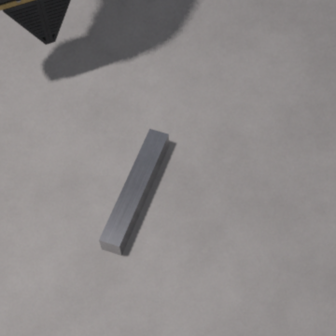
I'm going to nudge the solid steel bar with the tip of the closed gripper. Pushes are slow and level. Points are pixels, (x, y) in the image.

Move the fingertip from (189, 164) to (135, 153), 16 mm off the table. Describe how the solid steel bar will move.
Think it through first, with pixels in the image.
In the image, it goes mostly left.
The center of mass is at (136, 190).
The push's line passes above the center of mass.
Pushing left, above the center of mass, turns it counterclockwise.
Answer: It slides, and turns counterclockwise by about 25° (seen from above).
